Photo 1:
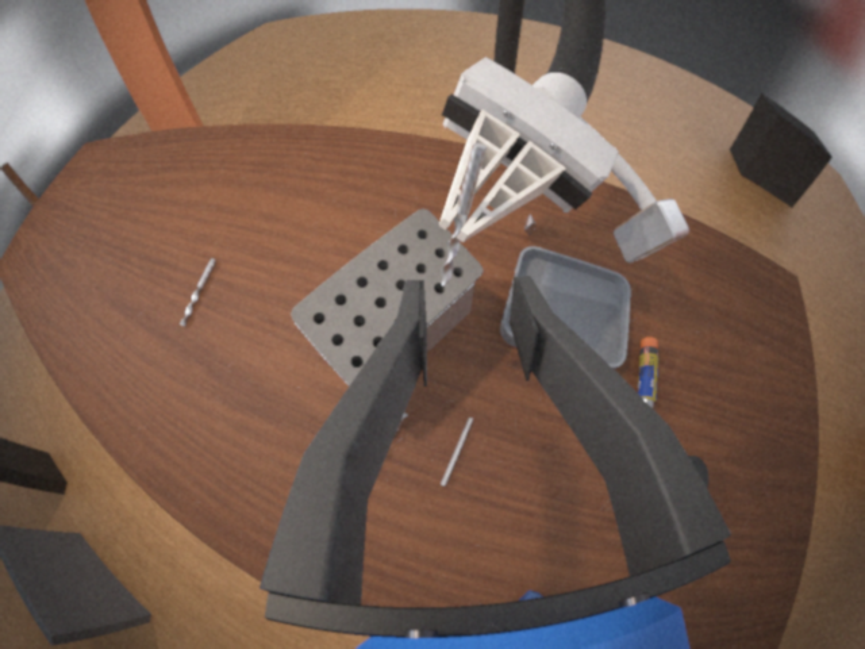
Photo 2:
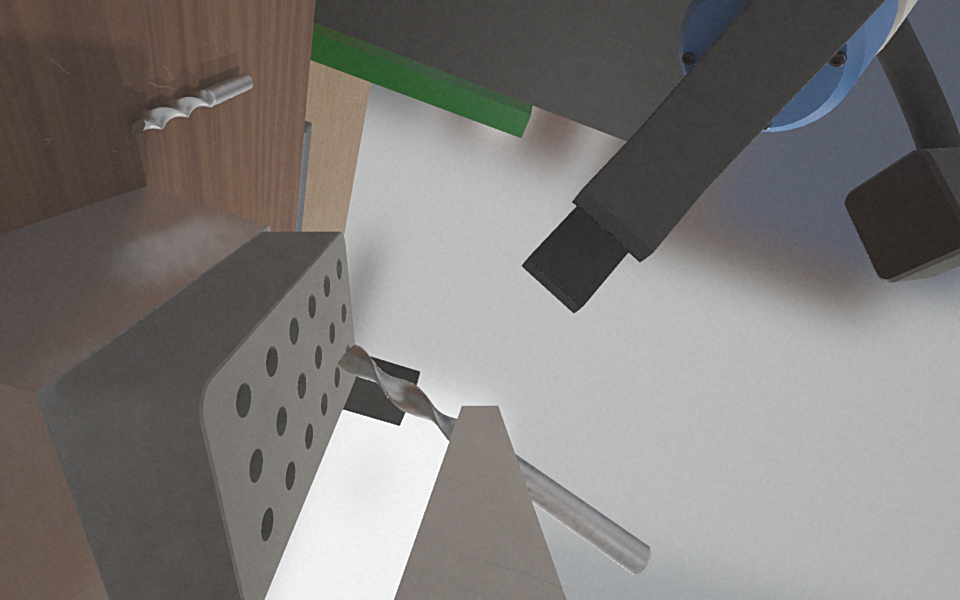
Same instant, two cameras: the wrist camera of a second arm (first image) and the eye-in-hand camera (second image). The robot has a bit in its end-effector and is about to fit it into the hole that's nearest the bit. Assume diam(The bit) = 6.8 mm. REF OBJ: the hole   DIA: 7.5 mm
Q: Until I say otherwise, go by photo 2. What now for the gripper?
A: Swing the bit's rear end 33° up in the image and 11° away from the camera, pivoting on its leading end. Shift the bit 1.7 mm down in the image and 2.1 mm towards the camera. Then slide it straight in.
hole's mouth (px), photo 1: [439, 288]
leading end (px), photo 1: [444, 282]
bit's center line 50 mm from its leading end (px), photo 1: [464, 205]
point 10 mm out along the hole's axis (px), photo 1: [443, 283]
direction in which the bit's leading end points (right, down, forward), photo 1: [-0.19, 0.71, 0.67]
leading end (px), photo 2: [347, 354]
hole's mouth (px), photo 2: [272, 361]
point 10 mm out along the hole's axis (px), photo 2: [313, 361]
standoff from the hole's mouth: 17.7 mm
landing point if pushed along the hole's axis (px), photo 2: [275, 354]
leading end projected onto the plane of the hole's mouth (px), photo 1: [437, 291]
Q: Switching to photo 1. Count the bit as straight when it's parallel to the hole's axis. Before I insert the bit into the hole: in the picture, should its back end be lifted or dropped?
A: Dropped
